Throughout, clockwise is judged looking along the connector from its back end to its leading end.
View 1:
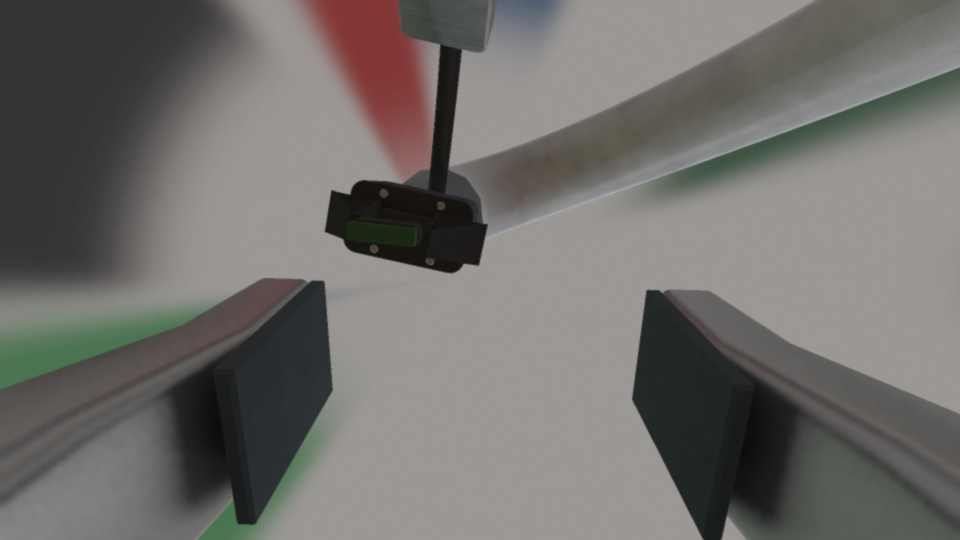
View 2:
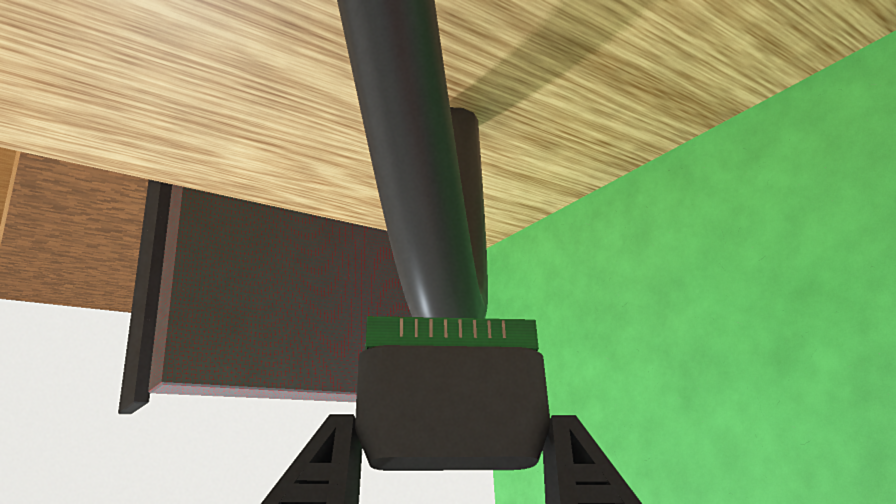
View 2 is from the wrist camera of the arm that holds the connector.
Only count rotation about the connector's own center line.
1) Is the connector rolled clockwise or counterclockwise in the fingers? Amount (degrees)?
5.8 degrees clockwise

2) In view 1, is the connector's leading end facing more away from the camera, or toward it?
Toward
